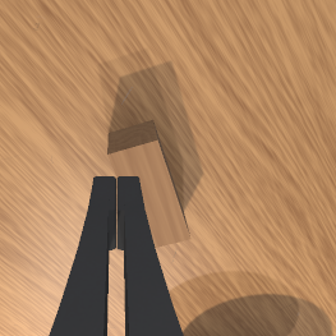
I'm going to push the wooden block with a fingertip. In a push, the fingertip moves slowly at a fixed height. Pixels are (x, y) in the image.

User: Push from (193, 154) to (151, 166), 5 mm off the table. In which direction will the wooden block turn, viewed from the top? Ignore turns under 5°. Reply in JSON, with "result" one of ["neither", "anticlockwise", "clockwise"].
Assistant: {"result": "anticlockwise"}
